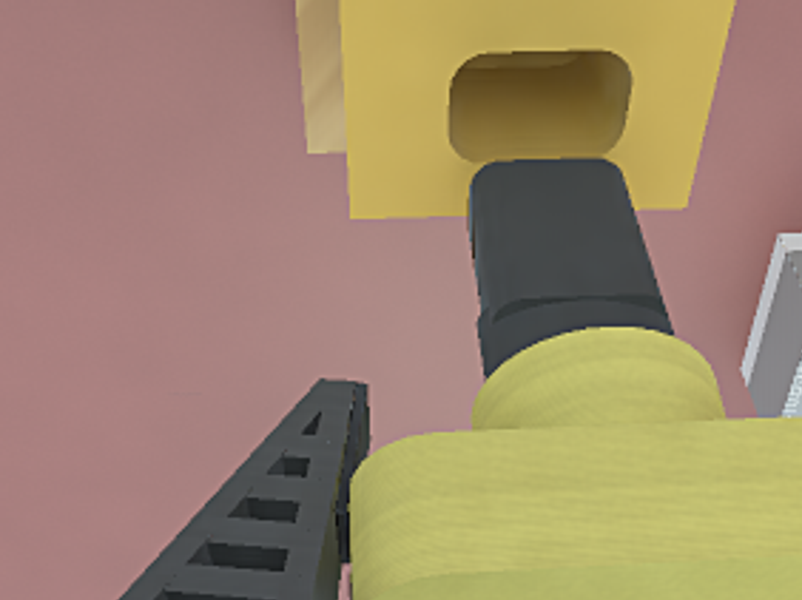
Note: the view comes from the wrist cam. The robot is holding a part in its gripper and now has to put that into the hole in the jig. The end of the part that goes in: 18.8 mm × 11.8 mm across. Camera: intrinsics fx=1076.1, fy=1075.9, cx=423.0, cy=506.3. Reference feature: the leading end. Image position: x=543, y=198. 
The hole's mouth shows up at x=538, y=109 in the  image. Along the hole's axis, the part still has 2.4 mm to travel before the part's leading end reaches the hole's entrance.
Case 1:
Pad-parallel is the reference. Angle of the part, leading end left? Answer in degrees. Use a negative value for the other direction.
9

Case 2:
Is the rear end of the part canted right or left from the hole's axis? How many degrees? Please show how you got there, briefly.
Leading end at x=543, y=198
50 mm back along its center line: x=618, y=516
If it were straight, that would be at x=618, y=516
The difference has a component of 0.0 px left
At about 10.81 px/mm, that's 0.0 / 10.81 = 0.0 mm
Its rear end leans asin(0.0 / 50) = 0° that way
Answer: 0 deg

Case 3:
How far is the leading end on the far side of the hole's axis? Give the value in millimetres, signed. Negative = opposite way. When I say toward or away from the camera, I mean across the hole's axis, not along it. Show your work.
Leading end at x=543, y=198, hole at x=538, y=109
Gap along the axis ≈ 2.4 mm
Pushed straight in, it lands at x=540, y=187
Its miss has a component of 75.6 px away from the camera
Scale that way ≈ 7.16 px/mm
Offset = 75.6 / 7.16 = 10.6 mm
Answer: 10.6

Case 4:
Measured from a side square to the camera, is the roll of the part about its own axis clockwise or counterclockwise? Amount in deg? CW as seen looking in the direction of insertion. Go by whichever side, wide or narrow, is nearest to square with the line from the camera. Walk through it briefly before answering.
Across its leading end, its midline runs from x=471, y=201 to x=615, y=196
Square to the camera, that would run from x=473, y=218 to x=615, y=178
So it's rolled about 17° clockwise
Answer: 17 deg clockwise

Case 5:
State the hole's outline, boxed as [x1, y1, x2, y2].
[448, 50, 632, 163]

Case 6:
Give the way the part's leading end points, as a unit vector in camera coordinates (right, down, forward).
[-0.07, -0.78, 0.63]
